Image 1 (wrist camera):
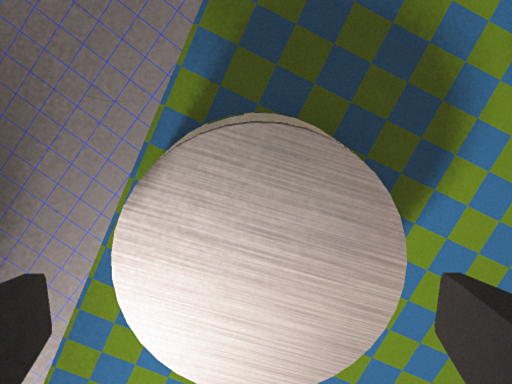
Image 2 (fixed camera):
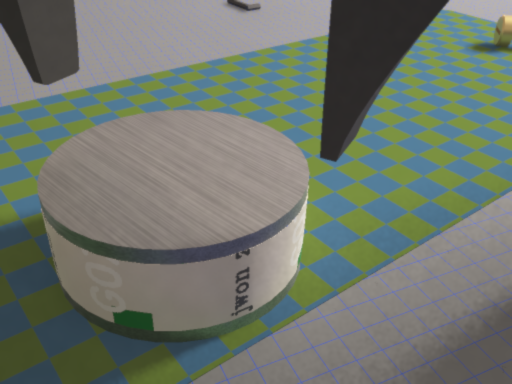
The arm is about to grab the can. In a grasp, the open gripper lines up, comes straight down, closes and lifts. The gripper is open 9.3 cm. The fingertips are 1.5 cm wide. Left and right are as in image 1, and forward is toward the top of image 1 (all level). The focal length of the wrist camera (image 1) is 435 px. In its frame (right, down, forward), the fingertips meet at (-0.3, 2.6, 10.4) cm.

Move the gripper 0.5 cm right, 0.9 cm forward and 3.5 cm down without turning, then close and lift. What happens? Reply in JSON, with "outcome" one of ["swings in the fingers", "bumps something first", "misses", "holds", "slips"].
{"outcome": "holds"}

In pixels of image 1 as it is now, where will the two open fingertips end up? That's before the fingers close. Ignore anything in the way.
(110, 219) and (407, 219)

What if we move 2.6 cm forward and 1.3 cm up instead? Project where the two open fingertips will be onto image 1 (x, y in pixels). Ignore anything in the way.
(2, 217) and (479, 217)

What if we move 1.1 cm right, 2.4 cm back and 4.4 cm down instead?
(142, 301) and (407, 300)
